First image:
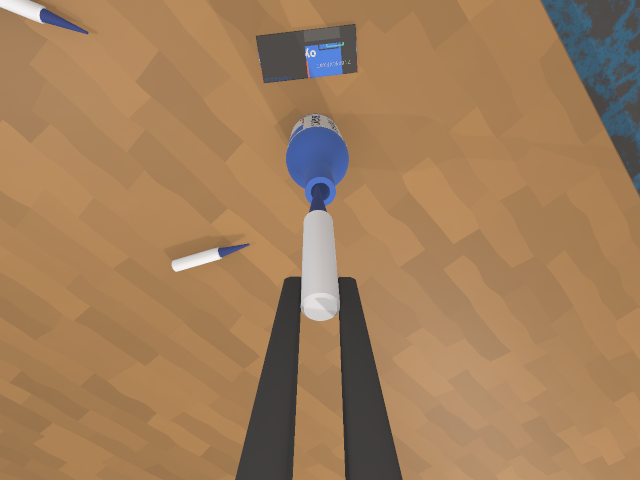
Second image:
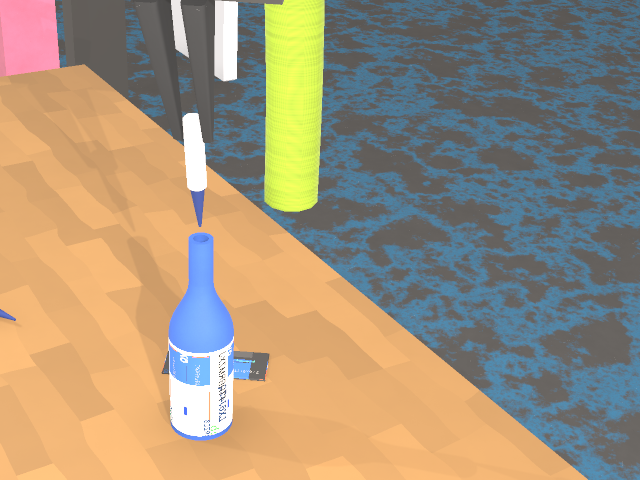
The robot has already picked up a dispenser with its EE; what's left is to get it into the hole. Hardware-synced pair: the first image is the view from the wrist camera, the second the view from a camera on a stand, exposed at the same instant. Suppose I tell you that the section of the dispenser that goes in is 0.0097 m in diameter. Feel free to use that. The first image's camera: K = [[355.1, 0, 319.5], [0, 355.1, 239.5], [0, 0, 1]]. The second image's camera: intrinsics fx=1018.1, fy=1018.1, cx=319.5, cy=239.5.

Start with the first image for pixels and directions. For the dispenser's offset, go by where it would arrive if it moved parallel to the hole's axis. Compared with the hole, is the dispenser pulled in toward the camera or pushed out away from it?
Pulled in
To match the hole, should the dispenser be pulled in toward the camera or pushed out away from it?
Pushed out
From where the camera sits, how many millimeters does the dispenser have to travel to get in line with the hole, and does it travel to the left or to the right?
1 mm, to the right
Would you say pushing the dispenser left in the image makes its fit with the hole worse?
Yes
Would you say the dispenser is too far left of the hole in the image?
Yes
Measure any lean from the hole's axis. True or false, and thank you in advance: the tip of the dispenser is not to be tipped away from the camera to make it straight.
False
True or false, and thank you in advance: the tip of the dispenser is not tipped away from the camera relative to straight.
True
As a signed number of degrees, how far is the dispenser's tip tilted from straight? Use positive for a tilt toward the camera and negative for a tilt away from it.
+9°
